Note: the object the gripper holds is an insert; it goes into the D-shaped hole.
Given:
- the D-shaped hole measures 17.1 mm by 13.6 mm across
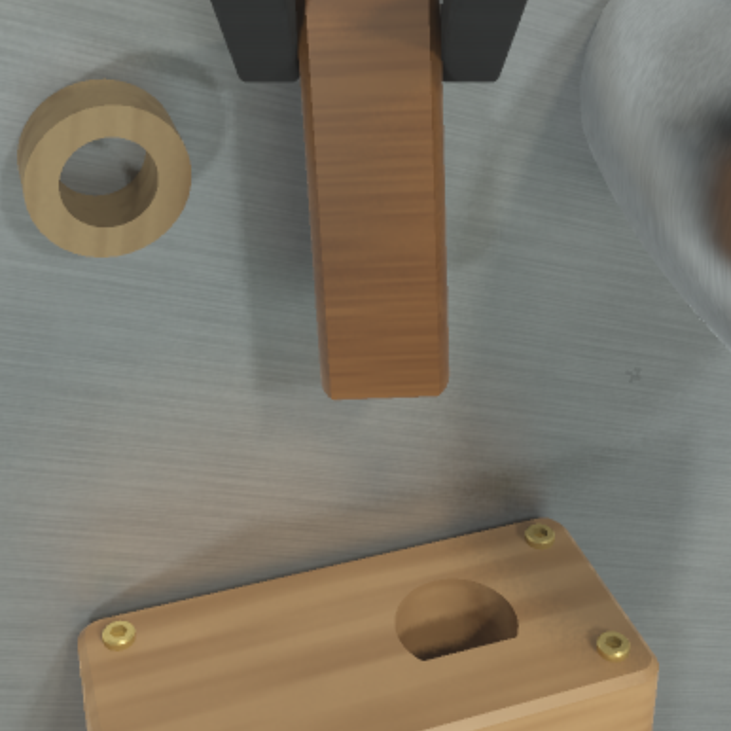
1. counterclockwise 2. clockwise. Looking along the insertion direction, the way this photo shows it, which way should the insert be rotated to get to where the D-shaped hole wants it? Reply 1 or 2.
1

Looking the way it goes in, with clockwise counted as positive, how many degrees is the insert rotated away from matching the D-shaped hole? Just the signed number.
+18

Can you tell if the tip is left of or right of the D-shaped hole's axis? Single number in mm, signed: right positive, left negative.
-9.9

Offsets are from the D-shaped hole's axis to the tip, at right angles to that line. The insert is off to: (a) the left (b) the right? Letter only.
a

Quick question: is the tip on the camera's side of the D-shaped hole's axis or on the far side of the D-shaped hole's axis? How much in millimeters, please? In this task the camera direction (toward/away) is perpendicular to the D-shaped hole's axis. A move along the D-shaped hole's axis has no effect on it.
2.8 mm to the camera's side

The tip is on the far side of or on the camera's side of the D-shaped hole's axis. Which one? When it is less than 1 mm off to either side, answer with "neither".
Camera's side

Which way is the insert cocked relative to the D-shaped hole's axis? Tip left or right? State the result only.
Right

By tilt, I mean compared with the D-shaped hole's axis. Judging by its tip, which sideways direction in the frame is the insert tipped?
Right

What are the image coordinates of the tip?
(385, 379)

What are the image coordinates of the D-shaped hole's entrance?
(456, 622)

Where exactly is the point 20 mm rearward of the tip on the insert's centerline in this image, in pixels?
(378, 236)

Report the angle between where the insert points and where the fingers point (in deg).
54

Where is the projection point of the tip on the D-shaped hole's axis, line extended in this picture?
(464, 369)

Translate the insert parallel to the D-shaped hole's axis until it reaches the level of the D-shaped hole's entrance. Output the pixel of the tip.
(383, 635)

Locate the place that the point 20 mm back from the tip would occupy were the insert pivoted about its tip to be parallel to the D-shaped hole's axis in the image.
(385, 236)
